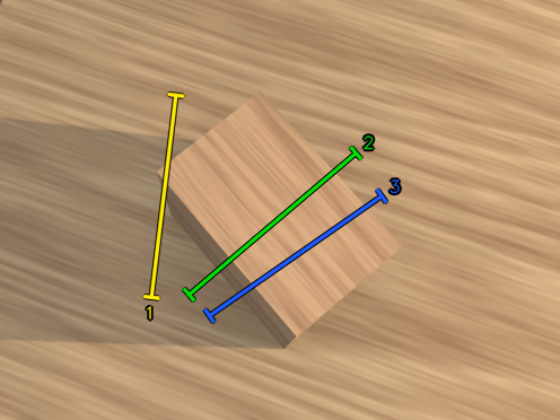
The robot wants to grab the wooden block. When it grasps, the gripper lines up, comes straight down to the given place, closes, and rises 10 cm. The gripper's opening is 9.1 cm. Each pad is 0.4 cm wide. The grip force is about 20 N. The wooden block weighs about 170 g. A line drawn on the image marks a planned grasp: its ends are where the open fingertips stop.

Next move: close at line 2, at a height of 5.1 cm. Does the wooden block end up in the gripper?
Yes.
